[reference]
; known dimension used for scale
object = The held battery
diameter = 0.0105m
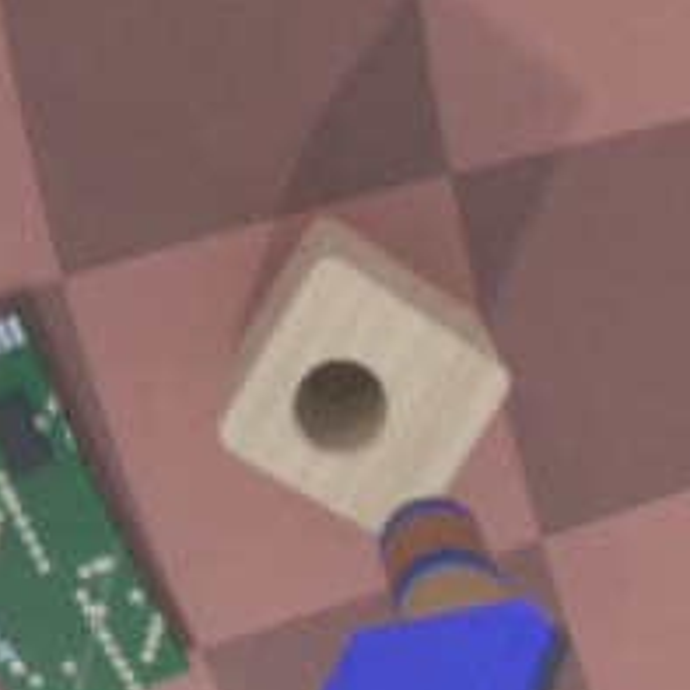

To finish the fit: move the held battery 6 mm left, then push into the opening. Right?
Yes. It's already straight, so go ahead.
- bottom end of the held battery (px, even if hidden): (430, 544)
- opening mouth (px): (341, 407)
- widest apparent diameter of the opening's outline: 94 px
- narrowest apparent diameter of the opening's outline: 93 px
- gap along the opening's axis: 39 mm
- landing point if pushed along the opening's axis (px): (391, 400)
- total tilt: 1°
